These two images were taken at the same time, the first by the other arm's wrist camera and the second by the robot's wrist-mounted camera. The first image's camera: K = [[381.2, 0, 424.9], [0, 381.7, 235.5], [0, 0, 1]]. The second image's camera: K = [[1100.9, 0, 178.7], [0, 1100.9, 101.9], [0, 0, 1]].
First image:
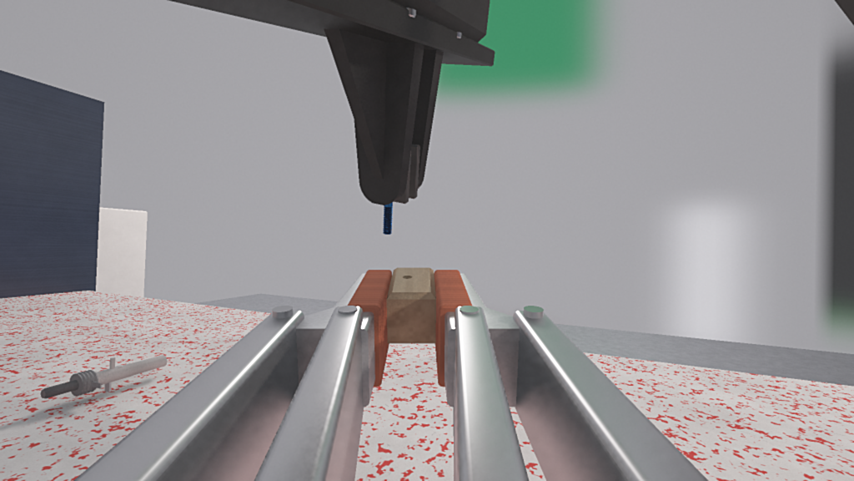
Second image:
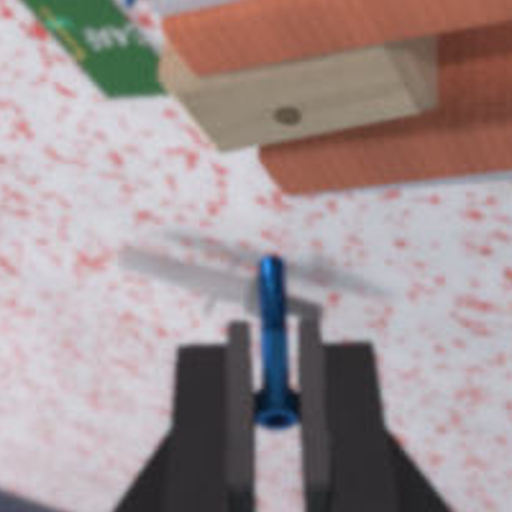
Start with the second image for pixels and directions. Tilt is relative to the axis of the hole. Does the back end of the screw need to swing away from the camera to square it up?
Yes
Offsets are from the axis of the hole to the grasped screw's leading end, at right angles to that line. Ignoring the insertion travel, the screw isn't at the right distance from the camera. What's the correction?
Bring it closer to the camera.
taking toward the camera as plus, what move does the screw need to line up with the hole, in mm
+7.7 mm
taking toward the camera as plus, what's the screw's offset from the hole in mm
-7.7 mm
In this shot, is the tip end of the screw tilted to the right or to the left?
It's tilted to the left.
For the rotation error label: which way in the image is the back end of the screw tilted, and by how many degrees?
Right, 5.5°
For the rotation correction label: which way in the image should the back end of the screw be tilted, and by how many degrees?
Left, 5.5°
